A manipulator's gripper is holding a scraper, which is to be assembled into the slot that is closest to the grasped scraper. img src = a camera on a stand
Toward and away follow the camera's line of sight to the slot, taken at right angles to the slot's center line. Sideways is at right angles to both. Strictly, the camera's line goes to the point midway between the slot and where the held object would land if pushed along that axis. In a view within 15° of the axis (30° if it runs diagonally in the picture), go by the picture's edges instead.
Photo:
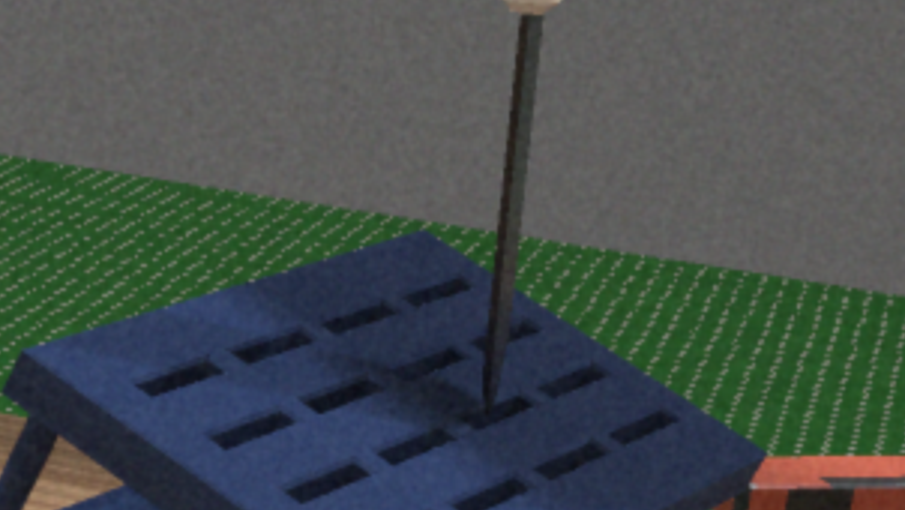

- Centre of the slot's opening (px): (498, 409)
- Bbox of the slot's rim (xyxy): [458, 391, 536, 428]
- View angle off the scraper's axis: 69.3°
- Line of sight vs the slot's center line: 68.4°
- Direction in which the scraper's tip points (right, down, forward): [-0.01, 0.94, 0.35]
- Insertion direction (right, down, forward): [-0.34, 0.82, 0.46]
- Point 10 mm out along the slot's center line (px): (529, 354)
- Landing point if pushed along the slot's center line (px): (486, 413)
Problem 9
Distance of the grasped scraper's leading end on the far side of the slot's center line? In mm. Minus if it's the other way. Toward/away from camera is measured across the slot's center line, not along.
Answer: -3.8
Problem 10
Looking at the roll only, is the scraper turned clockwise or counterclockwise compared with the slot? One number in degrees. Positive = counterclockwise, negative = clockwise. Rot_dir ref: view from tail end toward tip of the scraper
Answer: 18.8
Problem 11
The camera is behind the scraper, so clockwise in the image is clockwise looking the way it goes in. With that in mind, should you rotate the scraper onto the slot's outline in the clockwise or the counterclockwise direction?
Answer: Rotate it in the clockwise direction.
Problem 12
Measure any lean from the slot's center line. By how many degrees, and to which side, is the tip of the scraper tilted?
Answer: 21.1° to the right
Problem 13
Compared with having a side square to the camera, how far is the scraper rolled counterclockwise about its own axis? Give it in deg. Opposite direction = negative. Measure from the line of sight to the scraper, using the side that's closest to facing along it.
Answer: -5.7
